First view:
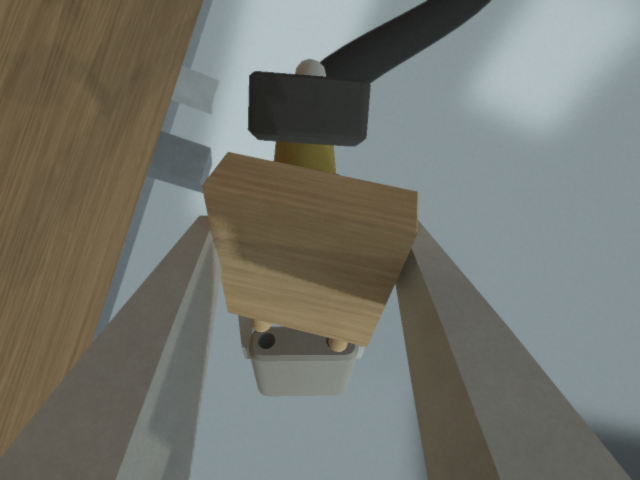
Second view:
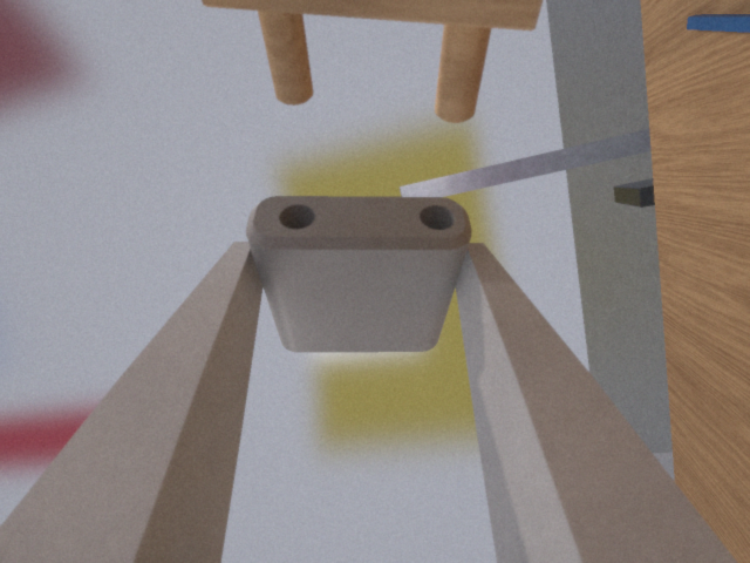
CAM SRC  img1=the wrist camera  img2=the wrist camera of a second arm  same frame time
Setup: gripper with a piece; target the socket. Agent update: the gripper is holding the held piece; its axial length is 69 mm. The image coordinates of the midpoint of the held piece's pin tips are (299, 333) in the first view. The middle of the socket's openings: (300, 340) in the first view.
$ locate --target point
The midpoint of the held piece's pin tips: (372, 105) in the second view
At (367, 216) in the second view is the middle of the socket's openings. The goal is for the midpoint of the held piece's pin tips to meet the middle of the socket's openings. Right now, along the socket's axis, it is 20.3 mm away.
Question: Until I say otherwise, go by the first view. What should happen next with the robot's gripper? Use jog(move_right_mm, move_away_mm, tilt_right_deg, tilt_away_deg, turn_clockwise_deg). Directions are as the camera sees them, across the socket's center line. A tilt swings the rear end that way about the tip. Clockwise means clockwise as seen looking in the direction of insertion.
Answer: jog(0.6, 7.2, -2, 0, -14)
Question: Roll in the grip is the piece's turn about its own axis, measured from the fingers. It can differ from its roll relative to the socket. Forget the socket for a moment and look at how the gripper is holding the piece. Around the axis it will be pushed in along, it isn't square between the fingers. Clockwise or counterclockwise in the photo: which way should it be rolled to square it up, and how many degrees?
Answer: counterclockwise, 14 degrees
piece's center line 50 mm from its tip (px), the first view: (308, 245)
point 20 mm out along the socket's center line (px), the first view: (301, 317)
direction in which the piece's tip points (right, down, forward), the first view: [-0.09, 0.67, 0.73]
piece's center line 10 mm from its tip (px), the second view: (371, 44)
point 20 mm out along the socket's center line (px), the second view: (369, 129)
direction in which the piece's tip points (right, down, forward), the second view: [0.01, 0.61, 0.79]
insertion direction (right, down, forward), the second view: [-0.03, 0.61, 0.79]
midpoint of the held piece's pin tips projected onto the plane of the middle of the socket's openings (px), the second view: (370, 194)
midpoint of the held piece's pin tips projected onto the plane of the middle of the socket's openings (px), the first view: (299, 356)
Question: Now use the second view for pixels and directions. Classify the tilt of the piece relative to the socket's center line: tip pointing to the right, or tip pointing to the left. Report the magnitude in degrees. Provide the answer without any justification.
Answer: right, 2 degrees
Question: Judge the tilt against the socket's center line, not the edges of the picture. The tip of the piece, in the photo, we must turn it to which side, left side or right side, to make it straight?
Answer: left
